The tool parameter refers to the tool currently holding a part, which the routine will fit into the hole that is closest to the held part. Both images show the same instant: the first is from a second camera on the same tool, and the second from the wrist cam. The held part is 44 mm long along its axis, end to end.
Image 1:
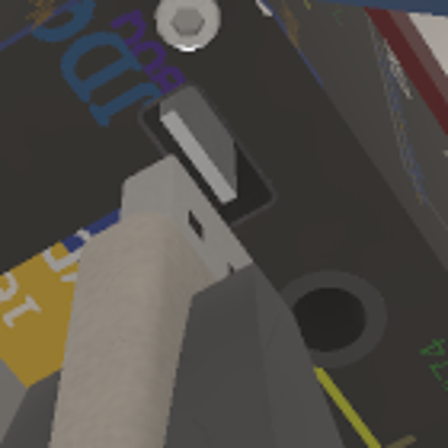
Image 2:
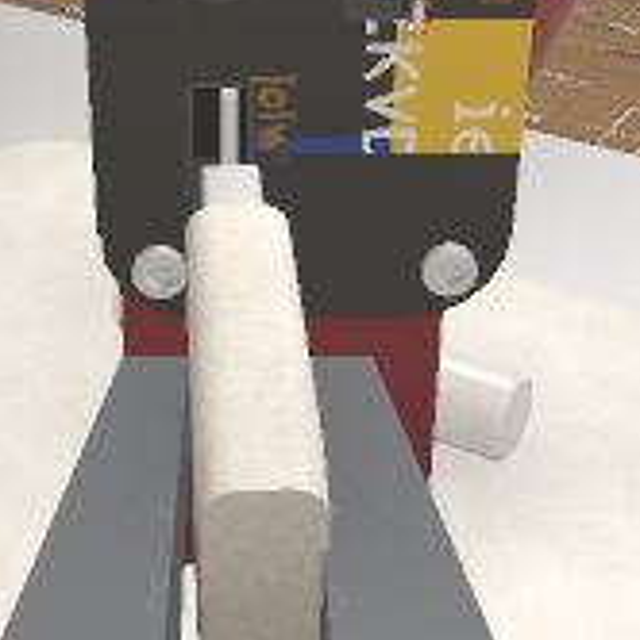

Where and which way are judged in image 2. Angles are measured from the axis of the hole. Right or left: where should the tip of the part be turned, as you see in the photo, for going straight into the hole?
right
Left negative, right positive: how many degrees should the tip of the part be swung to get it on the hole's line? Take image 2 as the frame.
2°
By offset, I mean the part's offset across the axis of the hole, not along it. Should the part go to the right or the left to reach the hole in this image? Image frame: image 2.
The left
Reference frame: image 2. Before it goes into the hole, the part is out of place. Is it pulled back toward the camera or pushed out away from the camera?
Pushed out
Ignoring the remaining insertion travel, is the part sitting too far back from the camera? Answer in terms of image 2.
Yes.
